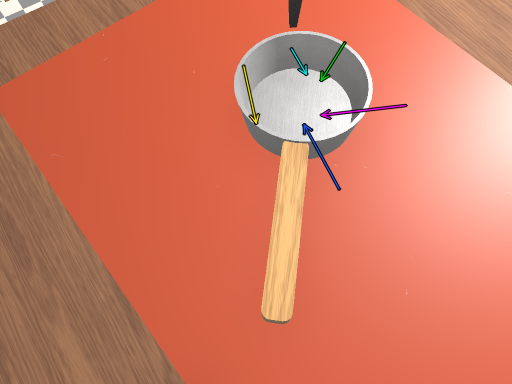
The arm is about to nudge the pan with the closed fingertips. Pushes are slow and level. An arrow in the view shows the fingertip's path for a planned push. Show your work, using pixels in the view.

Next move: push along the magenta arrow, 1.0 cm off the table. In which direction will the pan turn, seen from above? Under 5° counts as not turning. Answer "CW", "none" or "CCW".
Center of mass: [299, 113]
Path: [405, 105] to [321, 115]
Looking along the push, its line passes 0.1 cm left of the center of mass.
That leaves almost no lever to turn it.
Answer: none
